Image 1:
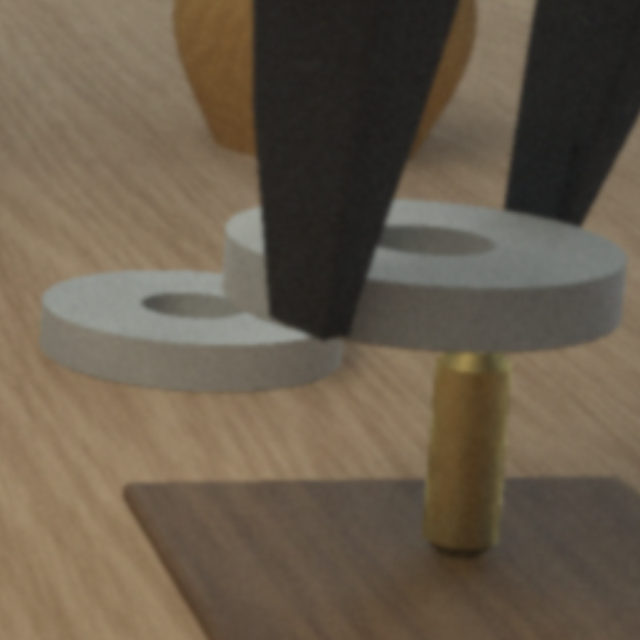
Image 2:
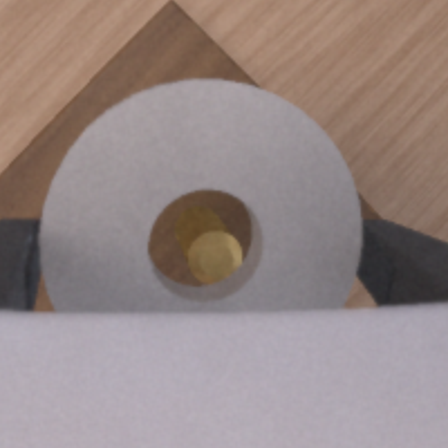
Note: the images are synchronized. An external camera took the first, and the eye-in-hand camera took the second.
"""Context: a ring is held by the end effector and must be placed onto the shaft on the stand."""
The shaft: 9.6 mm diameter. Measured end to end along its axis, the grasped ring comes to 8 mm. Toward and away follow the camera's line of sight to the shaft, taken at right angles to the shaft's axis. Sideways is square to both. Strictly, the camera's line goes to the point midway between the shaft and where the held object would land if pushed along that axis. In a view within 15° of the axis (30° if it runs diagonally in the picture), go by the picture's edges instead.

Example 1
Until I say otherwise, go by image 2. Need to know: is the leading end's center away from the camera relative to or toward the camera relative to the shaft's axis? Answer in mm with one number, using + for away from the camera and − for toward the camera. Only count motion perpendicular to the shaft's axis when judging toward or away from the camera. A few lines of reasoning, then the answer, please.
Image 2: leading end at [199, 234], shaft at [217, 261]
Image 1: leading end at [421, 301], shaft at [475, 347]
Let g be the gap along the axis, d the offset away from image 2's camera, and s the offset to the right in image 2
s ≈ -0.3 mm
In image 2 it looks -5.1 mm out along the axis: 0.32 g + 0.95 d = -5.1
In image 1 it looks 5.1 mm out along the axis: 0.97 g + 0.02 d + 0.24 s = 5.1
Solving: g = 5.5 mm, d = -7.2 mm
So: -7.2

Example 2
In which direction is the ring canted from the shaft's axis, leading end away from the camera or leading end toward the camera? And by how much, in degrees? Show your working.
Leading end at [199, 234]
10 mm back along its center line: [208, 250]
If it were straight, that would be at [208, 250]
The difference has a component of 0.0 px away from the camera
At about 6.54 px/mm, that's 0.0 / 6.54 = 0.0 mm
Its tail end leans asin(0.0 / 10) = 0° that way
So: 0°

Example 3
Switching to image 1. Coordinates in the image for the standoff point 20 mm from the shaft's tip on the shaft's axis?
[488, 189]

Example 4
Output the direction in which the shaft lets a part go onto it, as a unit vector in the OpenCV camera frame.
[-0.07, 0.99, 0.13]

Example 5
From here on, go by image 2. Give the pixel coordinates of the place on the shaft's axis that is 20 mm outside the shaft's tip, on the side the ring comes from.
[239, 299]

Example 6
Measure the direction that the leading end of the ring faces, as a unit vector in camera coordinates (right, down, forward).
[-0.04, -0.12, 0.99]

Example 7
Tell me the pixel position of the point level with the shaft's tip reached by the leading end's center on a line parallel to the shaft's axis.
[194, 227]

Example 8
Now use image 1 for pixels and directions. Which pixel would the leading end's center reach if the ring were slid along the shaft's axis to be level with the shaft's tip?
[417, 344]

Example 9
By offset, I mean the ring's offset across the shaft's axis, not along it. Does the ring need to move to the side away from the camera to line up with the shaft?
Yes
